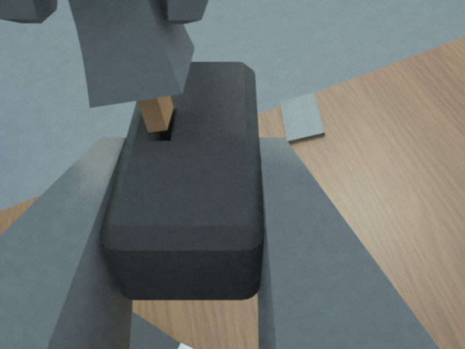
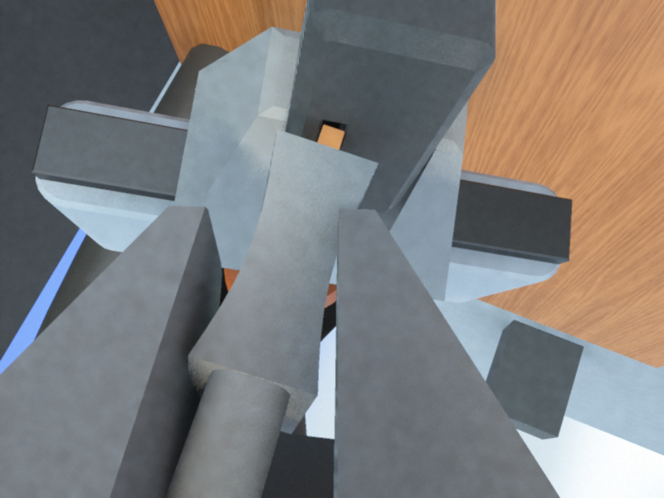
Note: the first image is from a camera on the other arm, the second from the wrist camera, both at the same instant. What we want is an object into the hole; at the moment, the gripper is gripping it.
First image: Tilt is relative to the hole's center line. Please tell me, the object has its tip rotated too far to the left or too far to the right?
Too far to the right.

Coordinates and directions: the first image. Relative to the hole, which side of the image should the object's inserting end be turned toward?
Left

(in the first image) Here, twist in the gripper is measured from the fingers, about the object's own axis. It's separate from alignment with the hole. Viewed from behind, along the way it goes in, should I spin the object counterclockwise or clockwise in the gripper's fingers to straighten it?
counterclockwise

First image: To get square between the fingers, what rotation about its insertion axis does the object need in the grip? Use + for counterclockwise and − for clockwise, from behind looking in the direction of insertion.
11.7°

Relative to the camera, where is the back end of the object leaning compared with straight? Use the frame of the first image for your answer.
Away from the camera
